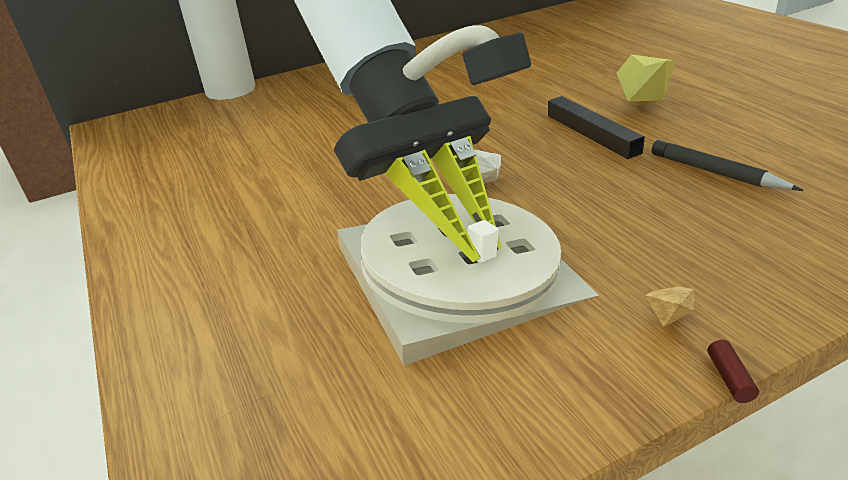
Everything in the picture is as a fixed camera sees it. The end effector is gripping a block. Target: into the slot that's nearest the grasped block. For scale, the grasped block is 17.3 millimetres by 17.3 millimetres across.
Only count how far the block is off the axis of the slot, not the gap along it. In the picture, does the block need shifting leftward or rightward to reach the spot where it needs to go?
It needs shifting leftward.
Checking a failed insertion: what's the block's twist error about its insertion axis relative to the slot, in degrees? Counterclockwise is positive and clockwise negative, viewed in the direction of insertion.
14°
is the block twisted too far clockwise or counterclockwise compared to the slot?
counterclockwise
